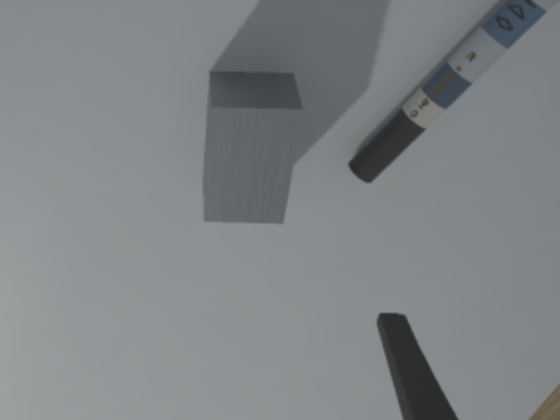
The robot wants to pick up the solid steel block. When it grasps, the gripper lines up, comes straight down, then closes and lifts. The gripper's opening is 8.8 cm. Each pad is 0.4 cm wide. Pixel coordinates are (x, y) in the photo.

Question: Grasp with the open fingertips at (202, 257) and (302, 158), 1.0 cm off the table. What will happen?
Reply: A finger catches its edge, and pushes it aside.
